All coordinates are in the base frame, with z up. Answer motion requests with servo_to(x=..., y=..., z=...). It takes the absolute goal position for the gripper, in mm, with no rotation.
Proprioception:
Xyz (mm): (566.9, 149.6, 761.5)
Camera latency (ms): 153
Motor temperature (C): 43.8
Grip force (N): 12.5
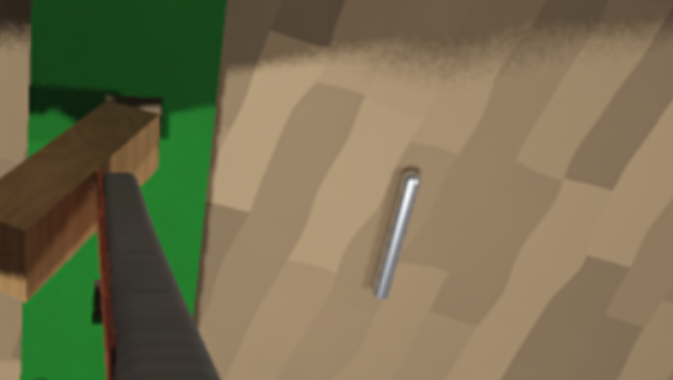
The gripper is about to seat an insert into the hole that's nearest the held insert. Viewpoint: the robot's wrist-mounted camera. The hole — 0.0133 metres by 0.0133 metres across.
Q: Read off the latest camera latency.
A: 153 ms
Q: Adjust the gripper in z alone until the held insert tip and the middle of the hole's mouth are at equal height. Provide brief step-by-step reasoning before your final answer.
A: Now at (566.9, 149.6, 761.5)
Move by (0.0, 0.0, -6.8)
x: 566.9 + 0.0 = 566.9
y: 149.6 + 0.0 = 149.6
z: 761.5 - 6.8 = 754.7
Final answer: servo_to(x=566.9, y=149.6, z=754.7)
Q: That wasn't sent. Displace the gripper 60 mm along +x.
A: servo_to(x=626.9, y=149.6, z=761.5)
